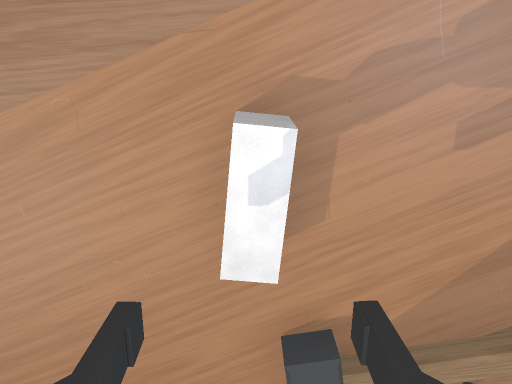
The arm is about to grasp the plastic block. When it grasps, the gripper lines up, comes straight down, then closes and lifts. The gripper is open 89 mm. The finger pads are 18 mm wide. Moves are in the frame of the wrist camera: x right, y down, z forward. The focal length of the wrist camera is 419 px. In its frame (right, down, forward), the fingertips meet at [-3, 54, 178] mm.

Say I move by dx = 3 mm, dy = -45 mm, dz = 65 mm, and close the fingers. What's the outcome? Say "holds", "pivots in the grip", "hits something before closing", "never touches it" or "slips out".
never touches it

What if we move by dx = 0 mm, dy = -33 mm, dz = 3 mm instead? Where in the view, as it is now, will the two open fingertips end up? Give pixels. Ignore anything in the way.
[144, 242] and [350, 241]

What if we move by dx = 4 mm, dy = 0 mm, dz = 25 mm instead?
[165, 304] and [348, 303]
